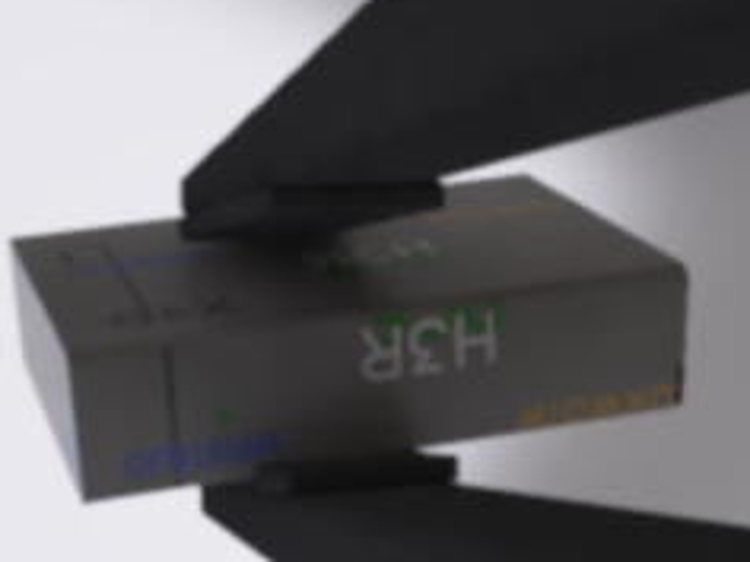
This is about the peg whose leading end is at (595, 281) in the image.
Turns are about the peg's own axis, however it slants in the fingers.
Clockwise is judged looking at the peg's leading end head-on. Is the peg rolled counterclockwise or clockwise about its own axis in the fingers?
counterclockwise
